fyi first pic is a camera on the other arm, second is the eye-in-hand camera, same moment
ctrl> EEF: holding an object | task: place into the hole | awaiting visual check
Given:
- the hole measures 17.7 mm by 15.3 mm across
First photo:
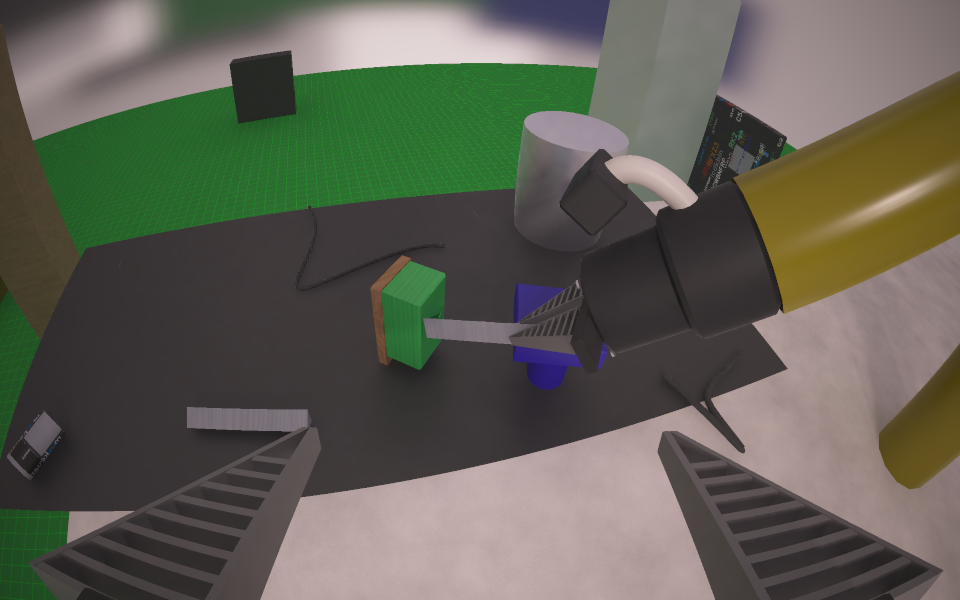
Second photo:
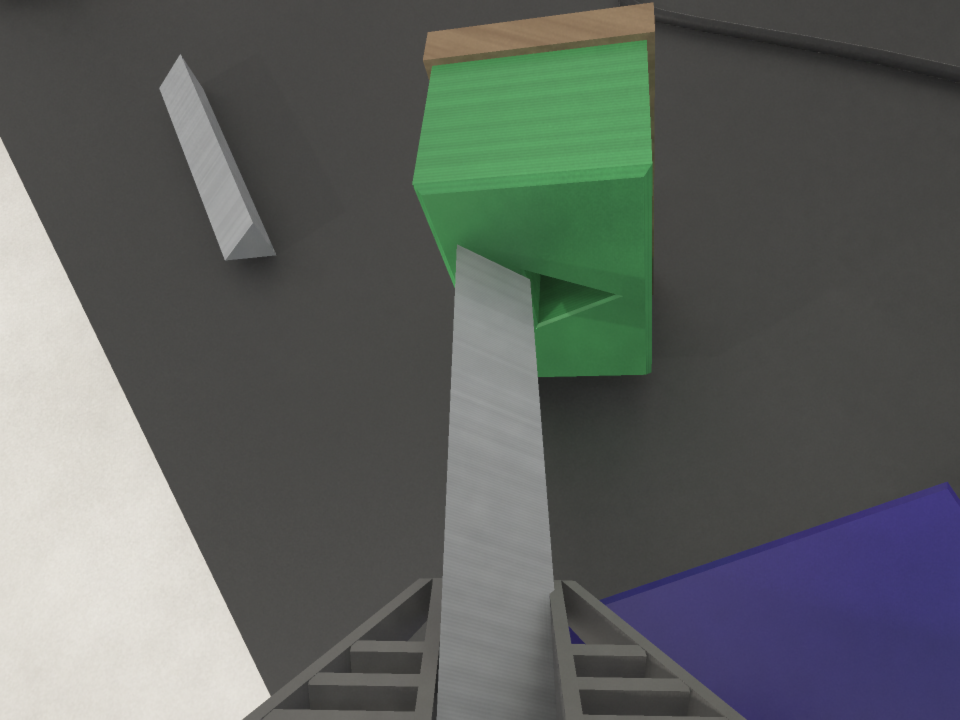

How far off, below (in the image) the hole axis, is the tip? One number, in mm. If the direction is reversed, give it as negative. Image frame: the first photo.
2.8
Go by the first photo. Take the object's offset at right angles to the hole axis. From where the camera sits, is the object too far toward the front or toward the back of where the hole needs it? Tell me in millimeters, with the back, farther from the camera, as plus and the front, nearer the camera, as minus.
-15.5 mm
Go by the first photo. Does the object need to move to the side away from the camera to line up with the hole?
Yes
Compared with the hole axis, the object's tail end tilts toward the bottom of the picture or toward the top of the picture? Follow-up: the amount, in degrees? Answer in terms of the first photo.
Up, 16 degrees
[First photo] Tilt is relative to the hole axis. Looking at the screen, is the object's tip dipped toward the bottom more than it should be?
Yes
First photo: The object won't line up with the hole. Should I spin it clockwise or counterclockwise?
Spin it 11° counterclockwise.
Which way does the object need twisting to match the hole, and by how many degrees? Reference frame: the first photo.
Counterclockwise, 11°
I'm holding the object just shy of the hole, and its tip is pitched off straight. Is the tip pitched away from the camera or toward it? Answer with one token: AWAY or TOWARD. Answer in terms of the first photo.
AWAY
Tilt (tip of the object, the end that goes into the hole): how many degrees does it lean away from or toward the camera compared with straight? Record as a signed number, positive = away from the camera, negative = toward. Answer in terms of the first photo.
7°
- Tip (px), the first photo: [427, 324]
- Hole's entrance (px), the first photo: [433, 322]
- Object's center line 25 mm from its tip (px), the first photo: [464, 327]
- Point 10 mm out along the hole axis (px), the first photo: [447, 327]
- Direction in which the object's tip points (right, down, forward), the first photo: [-0.94, -0.04, 0.33]
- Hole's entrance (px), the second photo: [559, 299]
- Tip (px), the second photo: [481, 279]
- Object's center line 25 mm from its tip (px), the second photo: [481, 384]
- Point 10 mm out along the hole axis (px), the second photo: [557, 347]
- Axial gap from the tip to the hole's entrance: 1.9 mm
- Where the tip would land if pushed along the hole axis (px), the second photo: [482, 270]
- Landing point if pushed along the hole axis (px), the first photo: [425, 323]
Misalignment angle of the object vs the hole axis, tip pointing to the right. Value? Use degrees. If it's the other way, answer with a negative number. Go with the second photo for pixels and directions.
-5
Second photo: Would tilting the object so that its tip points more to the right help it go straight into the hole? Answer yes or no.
yes
